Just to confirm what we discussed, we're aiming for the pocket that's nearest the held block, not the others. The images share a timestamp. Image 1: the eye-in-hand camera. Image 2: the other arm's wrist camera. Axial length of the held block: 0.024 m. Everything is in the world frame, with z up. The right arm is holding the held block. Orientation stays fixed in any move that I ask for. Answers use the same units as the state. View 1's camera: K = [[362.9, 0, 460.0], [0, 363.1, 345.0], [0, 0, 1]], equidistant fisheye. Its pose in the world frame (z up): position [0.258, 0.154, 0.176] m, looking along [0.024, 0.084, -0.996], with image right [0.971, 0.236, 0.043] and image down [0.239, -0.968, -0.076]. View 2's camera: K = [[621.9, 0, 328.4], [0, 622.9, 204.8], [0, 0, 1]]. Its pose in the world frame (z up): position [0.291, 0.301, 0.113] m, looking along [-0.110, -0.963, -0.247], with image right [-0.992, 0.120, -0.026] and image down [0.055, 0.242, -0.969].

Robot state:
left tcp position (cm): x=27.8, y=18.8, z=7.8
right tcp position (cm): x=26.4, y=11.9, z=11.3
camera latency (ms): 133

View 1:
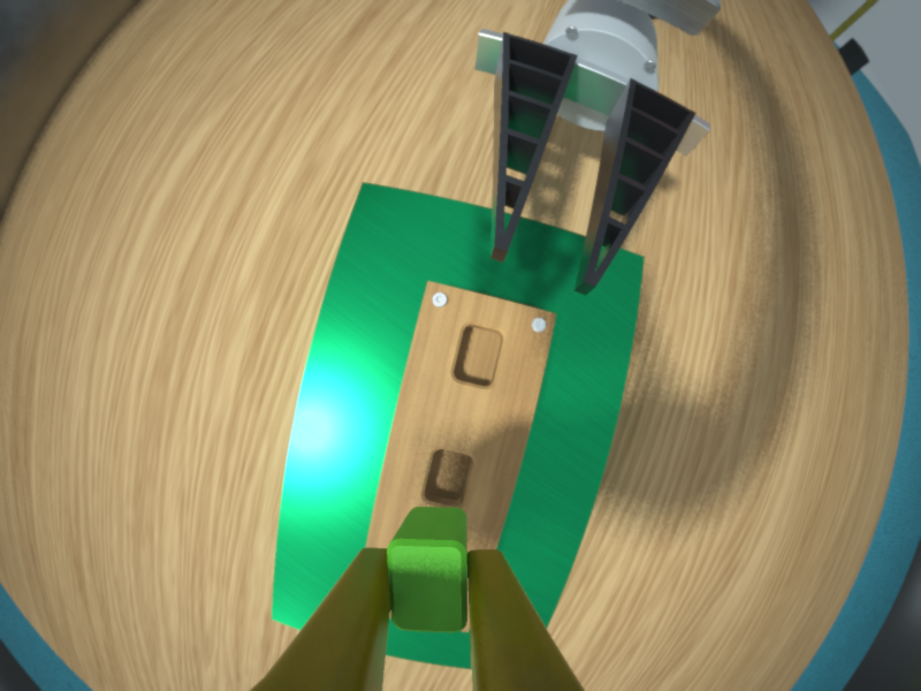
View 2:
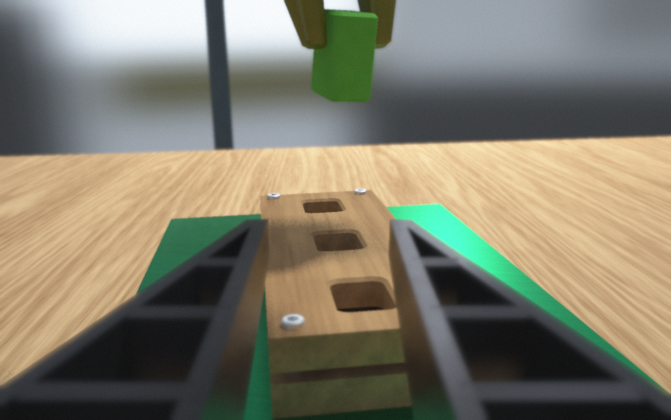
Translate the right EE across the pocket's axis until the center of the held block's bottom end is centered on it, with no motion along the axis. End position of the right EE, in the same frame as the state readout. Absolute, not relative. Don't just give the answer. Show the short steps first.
Now at x=26.4, y=11.9, z=11.3
Move by x=0.2, y=0.4, z=0.0
x: 26.4 + 0.2 = 26.6
y: 11.9 + 0.4 = 12.3
z: 11.3 + 0.0 = 11.3
Answer: x=26.6, y=12.3, z=11.3

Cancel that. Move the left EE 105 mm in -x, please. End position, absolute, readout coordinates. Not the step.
x=17.3, y=18.8, z=7.8
